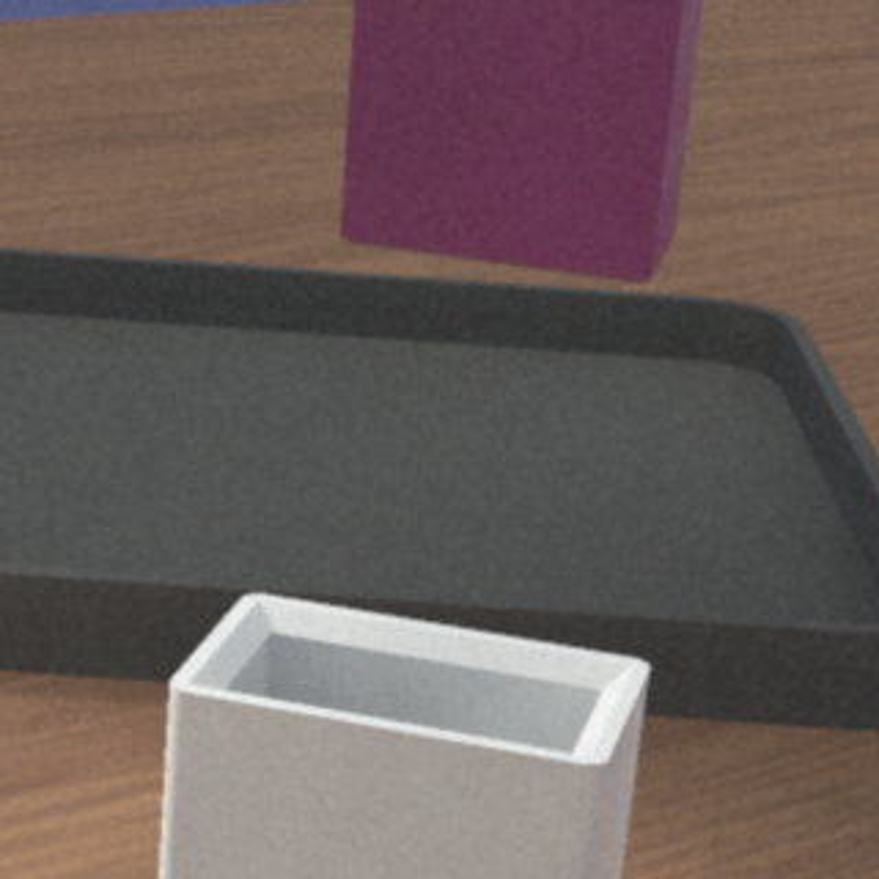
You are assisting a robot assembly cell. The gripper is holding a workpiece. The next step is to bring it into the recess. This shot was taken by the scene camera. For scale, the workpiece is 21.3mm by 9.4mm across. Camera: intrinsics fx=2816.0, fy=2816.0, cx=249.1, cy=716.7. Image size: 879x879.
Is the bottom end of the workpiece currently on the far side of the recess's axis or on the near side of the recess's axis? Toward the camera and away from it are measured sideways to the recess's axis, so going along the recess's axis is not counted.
Near side
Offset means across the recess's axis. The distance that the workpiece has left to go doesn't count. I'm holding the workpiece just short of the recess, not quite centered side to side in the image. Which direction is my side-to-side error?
Rightward.
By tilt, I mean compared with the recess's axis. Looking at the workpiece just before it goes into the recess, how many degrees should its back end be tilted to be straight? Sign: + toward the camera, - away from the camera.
-3.7°
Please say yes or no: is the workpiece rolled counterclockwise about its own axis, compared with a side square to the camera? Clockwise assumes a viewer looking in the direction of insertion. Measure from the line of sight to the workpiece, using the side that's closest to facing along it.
No
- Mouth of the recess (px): [414, 674]
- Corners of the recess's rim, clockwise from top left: [272, 611], [606, 669], [570, 743], [216, 679]
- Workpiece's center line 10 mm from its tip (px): [520, 101]
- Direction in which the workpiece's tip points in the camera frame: [-0.05, 0.88, 0.47]
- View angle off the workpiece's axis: 72.1°
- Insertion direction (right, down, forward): [-0.06, 0.91, 0.41]
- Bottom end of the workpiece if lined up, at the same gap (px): [459, 218]
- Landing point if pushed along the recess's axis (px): [458, 713]
